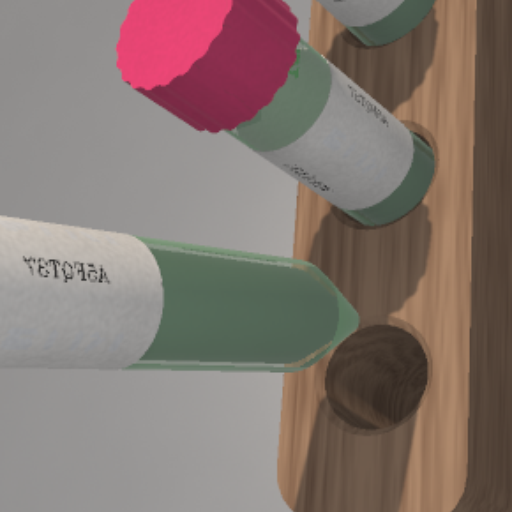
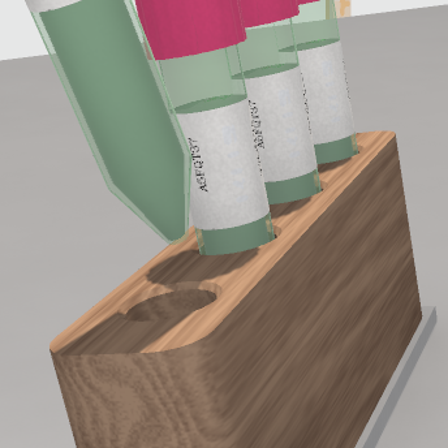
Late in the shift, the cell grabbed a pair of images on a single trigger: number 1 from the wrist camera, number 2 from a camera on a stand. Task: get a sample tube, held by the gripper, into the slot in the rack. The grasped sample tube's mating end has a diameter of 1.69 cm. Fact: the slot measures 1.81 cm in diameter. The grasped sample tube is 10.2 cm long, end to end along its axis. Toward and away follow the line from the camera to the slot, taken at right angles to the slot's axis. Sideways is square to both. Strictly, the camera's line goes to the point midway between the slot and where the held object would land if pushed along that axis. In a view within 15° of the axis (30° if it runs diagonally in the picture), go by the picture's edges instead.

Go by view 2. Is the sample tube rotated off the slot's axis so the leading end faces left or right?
Right
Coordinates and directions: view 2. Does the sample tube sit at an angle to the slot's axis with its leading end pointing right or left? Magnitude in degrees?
Right, 9°
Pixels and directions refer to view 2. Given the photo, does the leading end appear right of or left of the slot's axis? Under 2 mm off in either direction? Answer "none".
Right
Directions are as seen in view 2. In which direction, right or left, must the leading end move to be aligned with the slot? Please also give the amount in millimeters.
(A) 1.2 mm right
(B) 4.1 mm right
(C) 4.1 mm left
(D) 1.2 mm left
C
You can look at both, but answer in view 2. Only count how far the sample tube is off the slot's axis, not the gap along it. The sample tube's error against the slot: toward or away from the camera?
Away
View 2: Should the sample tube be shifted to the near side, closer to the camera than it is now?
Yes
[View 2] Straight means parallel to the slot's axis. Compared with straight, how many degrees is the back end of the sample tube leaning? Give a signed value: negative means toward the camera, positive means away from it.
-10°
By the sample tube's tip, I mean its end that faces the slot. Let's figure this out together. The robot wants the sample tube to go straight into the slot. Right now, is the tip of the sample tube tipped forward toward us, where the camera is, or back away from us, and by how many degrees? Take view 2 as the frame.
Back away from us, 10 degrees.
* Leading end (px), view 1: (347, 320)
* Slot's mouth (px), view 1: (370, 374)
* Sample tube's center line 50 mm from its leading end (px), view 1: (116, 301)
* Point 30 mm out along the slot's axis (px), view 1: (264, 324)
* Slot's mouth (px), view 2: (169, 300)
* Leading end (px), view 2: (177, 239)
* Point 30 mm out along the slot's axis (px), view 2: (134, 148)
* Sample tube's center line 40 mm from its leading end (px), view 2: (98, 47)
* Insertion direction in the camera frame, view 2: [0.19, 0.92, 0.33]
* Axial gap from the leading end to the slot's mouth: 10.3 mm
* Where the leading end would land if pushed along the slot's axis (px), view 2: (188, 288)
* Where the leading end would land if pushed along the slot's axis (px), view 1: (379, 337)
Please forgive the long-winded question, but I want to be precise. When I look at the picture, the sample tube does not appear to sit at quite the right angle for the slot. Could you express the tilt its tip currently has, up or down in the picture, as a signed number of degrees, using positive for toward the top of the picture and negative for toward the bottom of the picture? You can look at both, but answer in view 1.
+13°
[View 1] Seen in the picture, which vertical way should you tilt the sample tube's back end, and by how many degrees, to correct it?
Up, 13°
